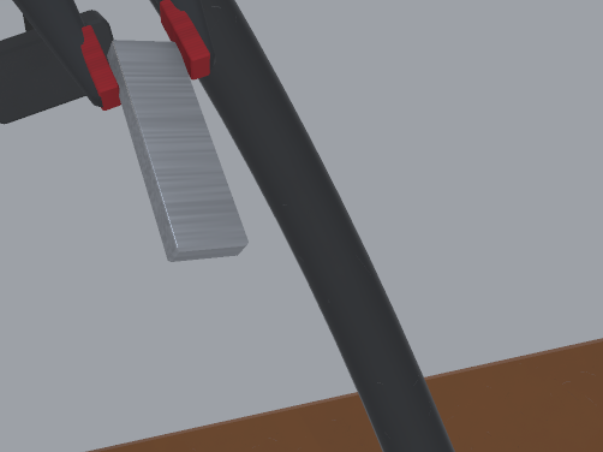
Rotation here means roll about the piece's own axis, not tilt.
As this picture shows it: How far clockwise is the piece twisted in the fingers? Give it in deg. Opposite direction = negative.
22
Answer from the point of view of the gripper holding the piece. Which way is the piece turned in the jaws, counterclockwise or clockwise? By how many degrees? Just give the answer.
counterclockwise, 22°
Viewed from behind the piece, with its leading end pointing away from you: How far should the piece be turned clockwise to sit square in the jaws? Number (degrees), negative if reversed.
22
